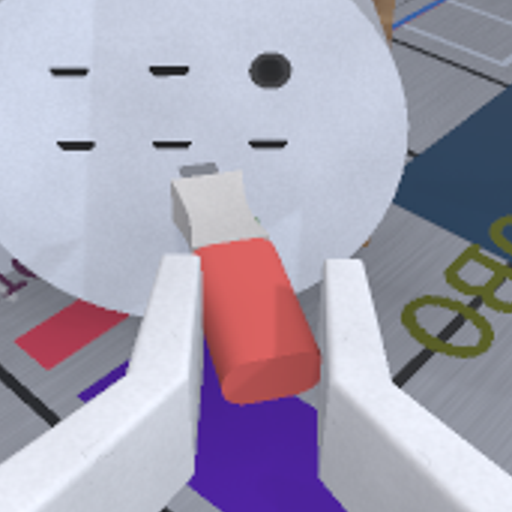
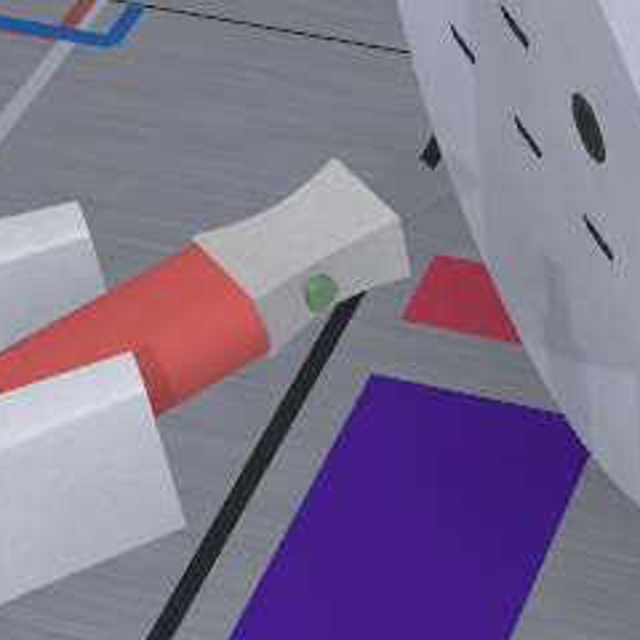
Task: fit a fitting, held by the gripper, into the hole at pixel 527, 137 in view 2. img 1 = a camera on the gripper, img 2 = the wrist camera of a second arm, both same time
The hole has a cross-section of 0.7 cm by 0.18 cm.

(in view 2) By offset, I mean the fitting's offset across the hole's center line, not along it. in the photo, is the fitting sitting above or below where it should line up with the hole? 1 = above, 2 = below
2

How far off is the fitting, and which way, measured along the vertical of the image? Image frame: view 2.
0.8 mm toward the bottom

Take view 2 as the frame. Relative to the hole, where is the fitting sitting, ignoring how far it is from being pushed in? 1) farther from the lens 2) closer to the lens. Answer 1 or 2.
2

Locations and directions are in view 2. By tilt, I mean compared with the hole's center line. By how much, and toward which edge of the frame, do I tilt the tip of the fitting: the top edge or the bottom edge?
9.1° toward the bottom edge

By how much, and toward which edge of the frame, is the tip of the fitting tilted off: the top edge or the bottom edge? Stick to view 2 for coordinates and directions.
9.1° toward the top edge

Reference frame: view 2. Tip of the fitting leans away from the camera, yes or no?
Yes

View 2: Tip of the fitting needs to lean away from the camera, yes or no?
No

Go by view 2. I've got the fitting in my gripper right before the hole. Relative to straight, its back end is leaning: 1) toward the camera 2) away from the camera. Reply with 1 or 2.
1
